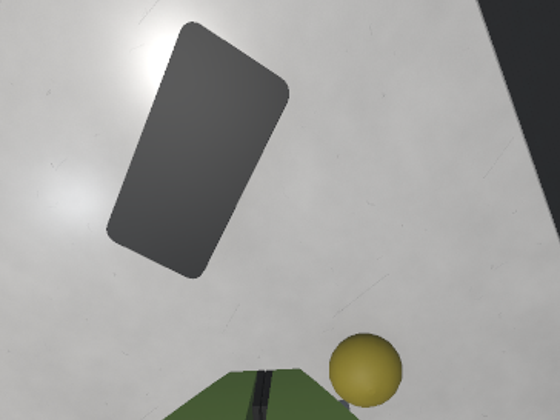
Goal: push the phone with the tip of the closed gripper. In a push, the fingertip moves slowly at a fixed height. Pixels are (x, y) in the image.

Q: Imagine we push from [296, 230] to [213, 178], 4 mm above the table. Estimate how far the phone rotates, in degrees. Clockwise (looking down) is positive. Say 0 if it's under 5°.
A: 0
